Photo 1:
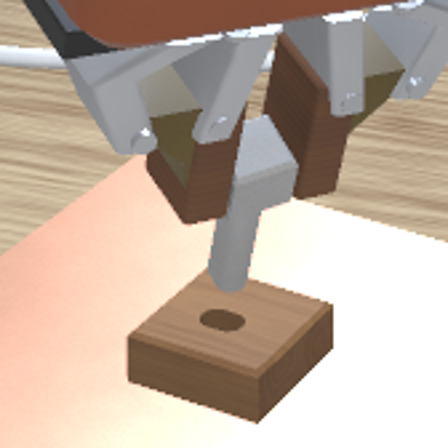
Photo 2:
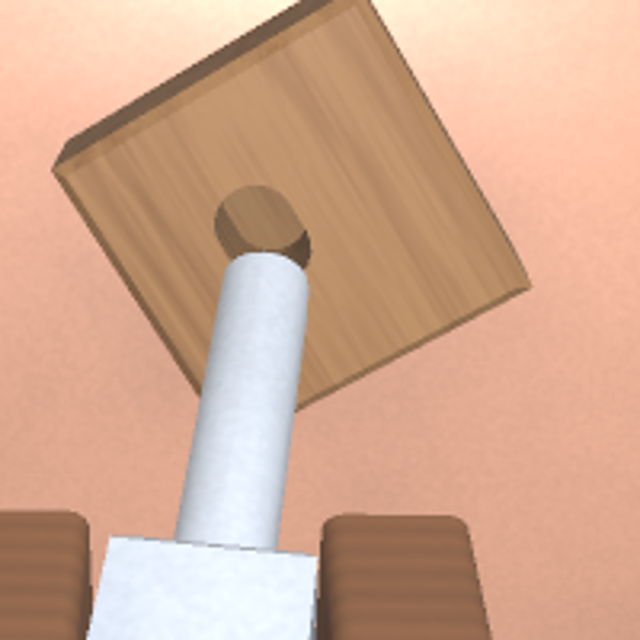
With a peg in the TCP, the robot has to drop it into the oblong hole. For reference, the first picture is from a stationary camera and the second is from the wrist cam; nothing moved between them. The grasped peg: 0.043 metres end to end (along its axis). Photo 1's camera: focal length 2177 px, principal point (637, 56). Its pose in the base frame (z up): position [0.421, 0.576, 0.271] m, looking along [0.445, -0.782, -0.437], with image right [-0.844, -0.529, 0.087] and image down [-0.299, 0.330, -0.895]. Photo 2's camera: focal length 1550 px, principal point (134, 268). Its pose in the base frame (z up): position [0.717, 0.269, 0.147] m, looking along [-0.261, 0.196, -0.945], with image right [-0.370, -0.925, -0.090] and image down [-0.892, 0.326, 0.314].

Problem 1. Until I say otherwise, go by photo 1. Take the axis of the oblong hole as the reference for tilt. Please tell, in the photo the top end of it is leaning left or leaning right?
right
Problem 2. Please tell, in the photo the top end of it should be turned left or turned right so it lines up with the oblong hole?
left
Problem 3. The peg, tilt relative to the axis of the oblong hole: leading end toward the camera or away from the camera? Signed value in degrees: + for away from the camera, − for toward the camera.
24
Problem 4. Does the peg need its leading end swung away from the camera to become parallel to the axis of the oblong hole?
No
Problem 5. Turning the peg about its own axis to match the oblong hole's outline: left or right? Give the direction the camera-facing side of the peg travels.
Right
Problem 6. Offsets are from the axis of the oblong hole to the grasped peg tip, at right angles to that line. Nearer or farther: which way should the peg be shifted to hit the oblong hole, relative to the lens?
Farther
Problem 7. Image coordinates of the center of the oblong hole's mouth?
(222, 320)
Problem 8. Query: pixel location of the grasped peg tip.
(227, 273)
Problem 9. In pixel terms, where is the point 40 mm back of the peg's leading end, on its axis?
(249, 157)
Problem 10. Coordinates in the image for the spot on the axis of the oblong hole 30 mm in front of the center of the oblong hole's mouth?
(223, 195)
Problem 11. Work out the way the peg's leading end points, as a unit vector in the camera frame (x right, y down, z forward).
[-0.25, 0.63, 0.73]
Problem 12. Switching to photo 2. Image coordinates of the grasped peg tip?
(265, 295)
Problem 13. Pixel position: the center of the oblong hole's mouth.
(262, 236)
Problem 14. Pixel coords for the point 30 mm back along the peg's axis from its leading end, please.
(216, 600)
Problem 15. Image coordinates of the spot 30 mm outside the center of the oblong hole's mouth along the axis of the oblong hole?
(257, 362)
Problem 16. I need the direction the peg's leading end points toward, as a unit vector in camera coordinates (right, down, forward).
[0.17, -0.67, 0.72]
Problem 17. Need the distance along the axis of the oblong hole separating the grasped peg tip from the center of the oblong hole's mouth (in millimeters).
12 mm
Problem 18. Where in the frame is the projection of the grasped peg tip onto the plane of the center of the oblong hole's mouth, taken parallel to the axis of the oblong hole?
(266, 250)
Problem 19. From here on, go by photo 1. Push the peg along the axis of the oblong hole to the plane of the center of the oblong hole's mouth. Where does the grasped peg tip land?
(226, 322)
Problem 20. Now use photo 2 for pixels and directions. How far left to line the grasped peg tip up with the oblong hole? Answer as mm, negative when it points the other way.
0
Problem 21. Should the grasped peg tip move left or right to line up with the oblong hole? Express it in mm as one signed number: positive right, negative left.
0
